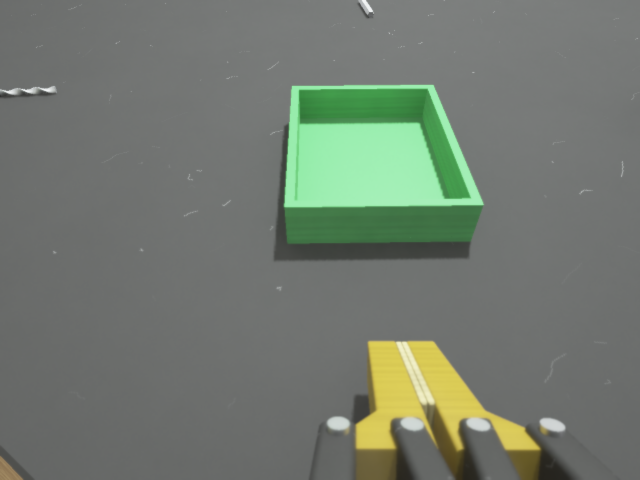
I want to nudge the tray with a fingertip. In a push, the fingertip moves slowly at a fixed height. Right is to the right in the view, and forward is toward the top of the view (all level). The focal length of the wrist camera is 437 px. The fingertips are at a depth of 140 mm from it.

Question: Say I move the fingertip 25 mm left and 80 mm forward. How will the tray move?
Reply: It slides, and turns clockwise by about 10° (seen from above).
